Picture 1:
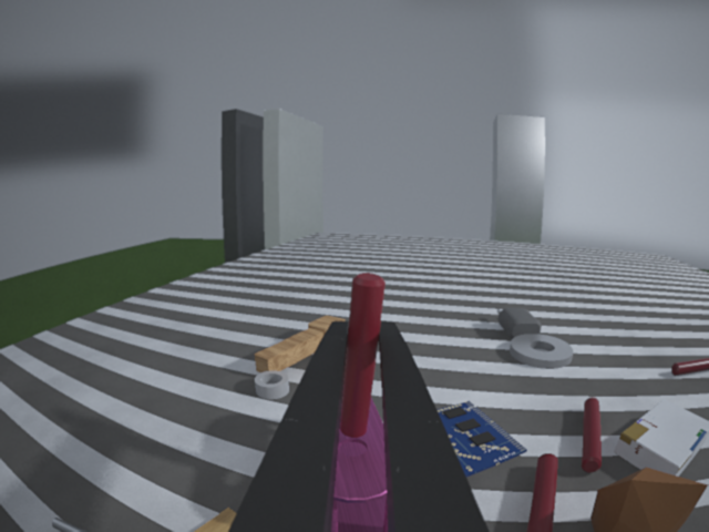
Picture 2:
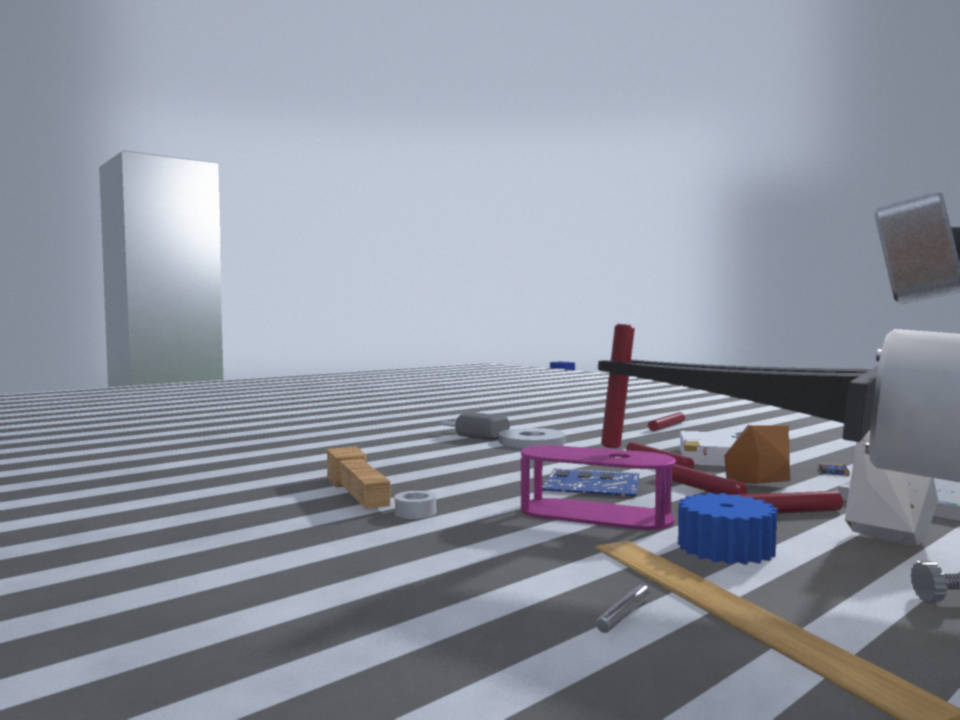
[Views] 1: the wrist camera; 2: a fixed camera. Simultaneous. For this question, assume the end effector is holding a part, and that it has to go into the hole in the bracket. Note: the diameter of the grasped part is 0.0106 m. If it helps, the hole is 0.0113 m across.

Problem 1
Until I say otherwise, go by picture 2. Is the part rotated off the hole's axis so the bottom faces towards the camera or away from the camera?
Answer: towards

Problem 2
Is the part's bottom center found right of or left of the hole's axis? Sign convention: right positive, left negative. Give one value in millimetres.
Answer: -5

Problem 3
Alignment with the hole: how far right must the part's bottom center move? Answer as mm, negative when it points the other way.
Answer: 5

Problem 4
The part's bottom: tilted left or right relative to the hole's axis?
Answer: left

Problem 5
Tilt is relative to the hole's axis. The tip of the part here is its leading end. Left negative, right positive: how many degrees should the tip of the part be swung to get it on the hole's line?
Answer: 6.0°

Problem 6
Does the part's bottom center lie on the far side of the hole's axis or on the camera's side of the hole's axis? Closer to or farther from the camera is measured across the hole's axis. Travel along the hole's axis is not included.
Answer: far side

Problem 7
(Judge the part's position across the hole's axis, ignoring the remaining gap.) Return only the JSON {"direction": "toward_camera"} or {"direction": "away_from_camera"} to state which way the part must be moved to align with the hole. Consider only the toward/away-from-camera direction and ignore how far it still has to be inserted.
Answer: {"direction": "toward_camera"}
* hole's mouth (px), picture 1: [352, 447]
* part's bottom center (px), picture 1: [353, 431]
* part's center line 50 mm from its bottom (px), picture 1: [365, 317]
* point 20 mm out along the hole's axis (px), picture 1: [352, 405]
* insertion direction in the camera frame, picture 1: [0.00, 0.97, 0.23]
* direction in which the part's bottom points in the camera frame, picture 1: [-0.08, 0.95, 0.30]
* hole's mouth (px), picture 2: [619, 455]
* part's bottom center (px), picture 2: [610, 447]
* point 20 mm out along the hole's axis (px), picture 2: [620, 417]
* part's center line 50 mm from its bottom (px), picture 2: [621, 351]
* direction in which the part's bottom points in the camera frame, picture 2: [-0.11, 0.99, 0.05]
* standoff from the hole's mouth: 4 mm
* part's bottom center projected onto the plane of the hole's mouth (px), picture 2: [610, 454]
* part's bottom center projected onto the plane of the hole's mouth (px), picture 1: [353, 439]

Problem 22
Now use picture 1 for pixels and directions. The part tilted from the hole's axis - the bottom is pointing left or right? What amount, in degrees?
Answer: left, 4.4°

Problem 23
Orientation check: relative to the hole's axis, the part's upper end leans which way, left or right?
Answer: right
